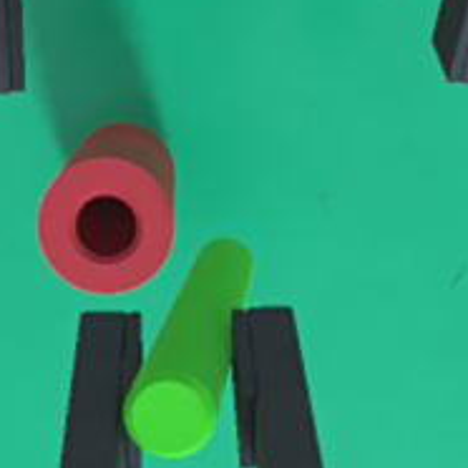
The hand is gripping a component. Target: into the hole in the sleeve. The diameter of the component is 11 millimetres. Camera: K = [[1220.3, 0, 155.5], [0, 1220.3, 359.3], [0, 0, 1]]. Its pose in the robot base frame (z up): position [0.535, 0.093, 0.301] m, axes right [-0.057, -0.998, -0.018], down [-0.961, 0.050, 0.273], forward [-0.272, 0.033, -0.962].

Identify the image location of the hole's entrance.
(105, 227)
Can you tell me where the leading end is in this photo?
(225, 266)
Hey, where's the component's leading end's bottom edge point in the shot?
(224, 289)
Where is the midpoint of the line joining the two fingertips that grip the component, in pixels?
(187, 344)
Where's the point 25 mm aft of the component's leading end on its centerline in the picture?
(213, 296)
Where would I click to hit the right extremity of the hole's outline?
(137, 227)
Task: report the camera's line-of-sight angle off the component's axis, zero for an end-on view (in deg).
12 deg
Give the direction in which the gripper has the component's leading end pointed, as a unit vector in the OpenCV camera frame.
[0.13, -0.28, 0.95]
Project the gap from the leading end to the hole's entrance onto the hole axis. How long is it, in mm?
Unclear from nearly end-on: probably 0 to 19 mm. A look from the side would settle it.
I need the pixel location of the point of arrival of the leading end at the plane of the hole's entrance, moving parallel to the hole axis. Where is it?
(224, 263)
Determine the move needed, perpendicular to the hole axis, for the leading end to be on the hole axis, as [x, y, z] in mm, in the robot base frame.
[8.1, 21.8, 0.0]
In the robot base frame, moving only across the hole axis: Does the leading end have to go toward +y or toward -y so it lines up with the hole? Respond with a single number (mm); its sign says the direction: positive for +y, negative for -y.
22
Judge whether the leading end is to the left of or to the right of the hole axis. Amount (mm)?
right, 22 mm
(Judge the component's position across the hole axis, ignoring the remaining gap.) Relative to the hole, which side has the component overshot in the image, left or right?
Right
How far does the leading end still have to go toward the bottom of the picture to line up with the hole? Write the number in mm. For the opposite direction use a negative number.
-7
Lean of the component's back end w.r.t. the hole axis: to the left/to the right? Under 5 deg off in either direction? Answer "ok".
left
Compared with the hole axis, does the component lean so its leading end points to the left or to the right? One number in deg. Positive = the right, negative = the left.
6
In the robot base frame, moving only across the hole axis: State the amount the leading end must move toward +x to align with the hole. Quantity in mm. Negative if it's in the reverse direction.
8
